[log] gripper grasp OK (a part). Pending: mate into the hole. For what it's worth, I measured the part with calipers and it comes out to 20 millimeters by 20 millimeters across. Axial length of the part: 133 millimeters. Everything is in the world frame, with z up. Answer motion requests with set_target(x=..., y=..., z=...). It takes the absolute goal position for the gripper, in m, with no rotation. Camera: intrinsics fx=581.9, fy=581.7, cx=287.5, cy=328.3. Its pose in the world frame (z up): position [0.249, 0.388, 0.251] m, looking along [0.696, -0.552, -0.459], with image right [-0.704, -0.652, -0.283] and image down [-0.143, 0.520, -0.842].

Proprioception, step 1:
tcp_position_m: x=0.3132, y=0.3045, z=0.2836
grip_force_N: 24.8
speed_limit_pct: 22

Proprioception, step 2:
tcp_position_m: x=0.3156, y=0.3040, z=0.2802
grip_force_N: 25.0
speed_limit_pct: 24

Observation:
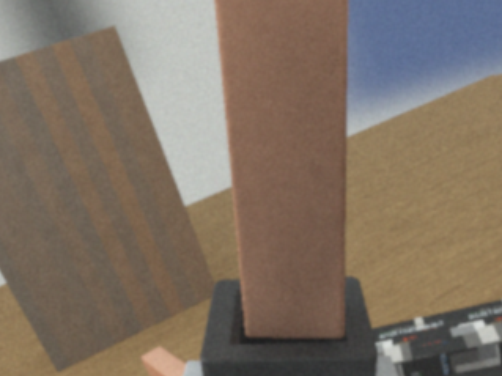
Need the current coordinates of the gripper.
x=0.3156, y=0.3040, z=0.2802
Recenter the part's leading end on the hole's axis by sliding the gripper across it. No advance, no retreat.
set_target(x=0.3186, y=0.3038, z=0.2809)
